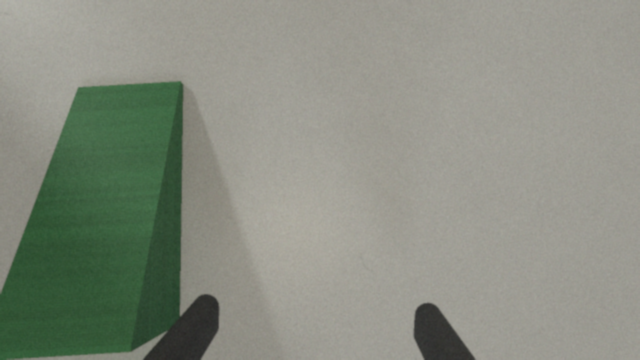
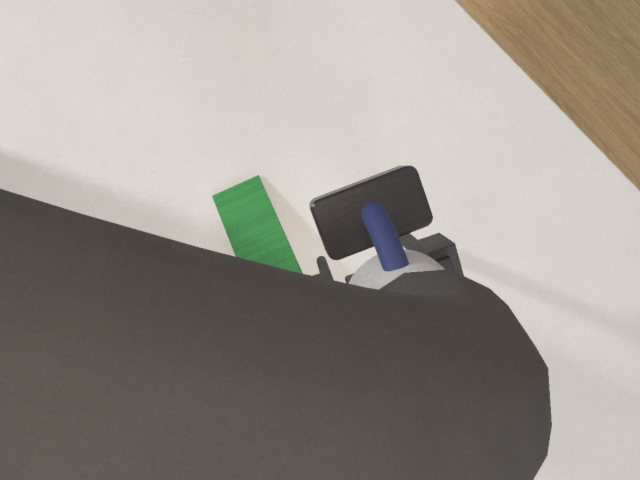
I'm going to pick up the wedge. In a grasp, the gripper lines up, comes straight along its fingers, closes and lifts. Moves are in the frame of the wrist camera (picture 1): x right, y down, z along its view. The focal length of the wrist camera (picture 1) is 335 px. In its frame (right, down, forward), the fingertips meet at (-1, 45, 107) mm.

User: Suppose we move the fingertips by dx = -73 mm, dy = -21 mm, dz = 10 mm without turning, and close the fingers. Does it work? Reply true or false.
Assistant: true

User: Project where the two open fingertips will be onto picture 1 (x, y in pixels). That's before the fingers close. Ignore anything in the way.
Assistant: (17, 246) and (194, 252)

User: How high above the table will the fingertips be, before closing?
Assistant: 19 mm
